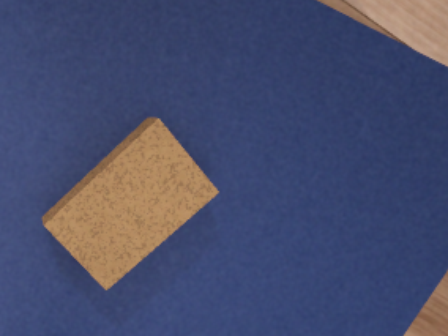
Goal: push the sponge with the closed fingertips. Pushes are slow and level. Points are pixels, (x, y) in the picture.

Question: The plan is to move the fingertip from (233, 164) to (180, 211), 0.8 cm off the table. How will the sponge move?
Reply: It slides, and turns clockwise by about 20° (seen from above).
